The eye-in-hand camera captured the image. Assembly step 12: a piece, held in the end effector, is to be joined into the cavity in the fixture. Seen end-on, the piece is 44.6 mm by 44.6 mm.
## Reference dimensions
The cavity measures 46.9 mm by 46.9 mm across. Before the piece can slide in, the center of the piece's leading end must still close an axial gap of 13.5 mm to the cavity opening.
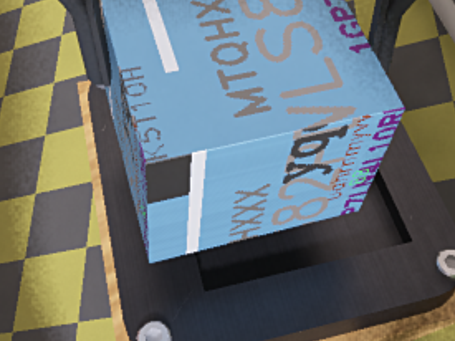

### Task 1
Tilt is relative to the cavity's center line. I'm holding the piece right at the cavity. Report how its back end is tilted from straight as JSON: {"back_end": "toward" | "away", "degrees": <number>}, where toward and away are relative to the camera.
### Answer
{"back_end": "toward", "degrees": 3}
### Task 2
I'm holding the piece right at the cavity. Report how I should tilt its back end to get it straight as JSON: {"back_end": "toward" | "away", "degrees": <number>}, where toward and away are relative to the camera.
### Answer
{"back_end": "away", "degrees": 3}
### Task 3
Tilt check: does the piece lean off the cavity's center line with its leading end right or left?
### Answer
Left
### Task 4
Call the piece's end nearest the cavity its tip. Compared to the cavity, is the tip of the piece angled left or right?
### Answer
Left.
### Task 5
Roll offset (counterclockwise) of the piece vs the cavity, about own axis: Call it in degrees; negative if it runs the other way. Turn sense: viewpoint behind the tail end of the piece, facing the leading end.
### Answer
3
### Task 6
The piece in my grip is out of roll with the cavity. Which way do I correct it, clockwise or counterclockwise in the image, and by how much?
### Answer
Clockwise, by 3°.
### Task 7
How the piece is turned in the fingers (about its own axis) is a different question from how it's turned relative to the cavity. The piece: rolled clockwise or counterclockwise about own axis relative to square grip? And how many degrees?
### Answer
Counterclockwise, 17°
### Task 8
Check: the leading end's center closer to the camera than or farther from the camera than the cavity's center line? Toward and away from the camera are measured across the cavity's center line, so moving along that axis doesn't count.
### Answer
Closer
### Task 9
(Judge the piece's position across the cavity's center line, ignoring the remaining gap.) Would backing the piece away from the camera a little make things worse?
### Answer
No
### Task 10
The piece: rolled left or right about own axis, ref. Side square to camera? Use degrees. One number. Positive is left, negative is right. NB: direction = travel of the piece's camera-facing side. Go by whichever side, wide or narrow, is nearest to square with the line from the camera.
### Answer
-23
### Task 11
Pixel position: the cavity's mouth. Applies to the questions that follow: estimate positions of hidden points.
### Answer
(279, 177)
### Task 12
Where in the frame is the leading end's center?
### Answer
(225, 146)
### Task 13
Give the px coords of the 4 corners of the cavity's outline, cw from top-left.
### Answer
(163, 121), (339, 86), (412, 241), (204, 291)
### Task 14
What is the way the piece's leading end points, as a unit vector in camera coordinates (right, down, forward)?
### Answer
[-0.08, 0.60, 0.79]
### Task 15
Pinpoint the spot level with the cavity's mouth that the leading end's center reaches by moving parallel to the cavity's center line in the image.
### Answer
(226, 180)
